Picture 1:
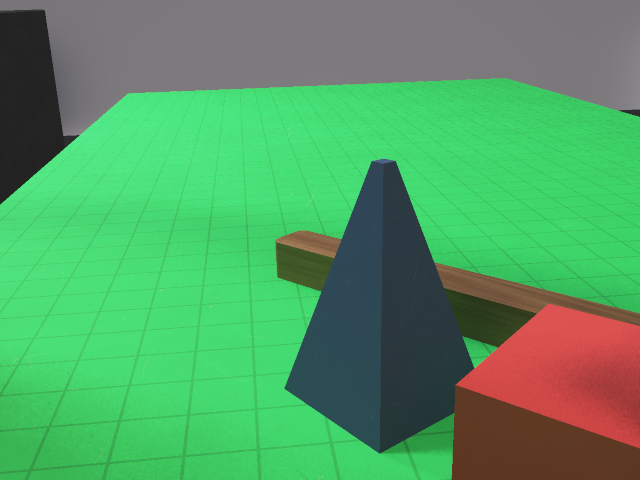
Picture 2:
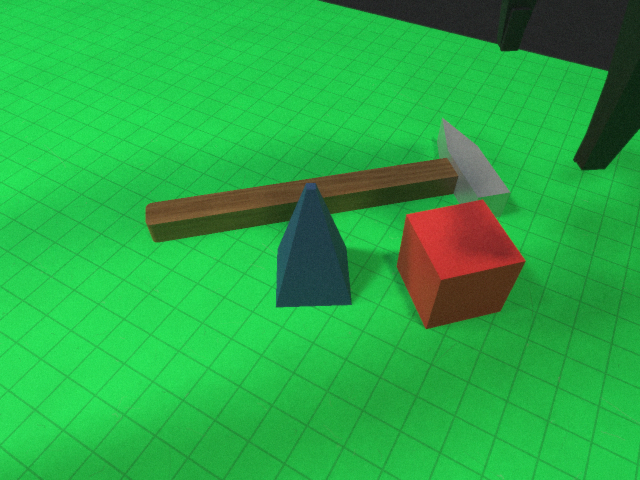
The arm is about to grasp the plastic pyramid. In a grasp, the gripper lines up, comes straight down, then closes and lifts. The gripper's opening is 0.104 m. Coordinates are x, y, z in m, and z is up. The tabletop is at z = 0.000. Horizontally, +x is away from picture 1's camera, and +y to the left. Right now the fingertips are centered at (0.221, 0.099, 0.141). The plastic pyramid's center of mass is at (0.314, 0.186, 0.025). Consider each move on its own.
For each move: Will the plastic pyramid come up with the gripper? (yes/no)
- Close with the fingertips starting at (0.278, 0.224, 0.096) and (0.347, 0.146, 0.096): no
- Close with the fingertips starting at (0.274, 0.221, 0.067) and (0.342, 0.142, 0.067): yes
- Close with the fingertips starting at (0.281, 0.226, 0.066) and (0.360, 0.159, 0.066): yes
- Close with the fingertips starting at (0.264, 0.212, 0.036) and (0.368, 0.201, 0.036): no
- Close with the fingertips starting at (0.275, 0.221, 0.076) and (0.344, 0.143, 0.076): yes
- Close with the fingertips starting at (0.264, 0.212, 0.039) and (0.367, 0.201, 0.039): no
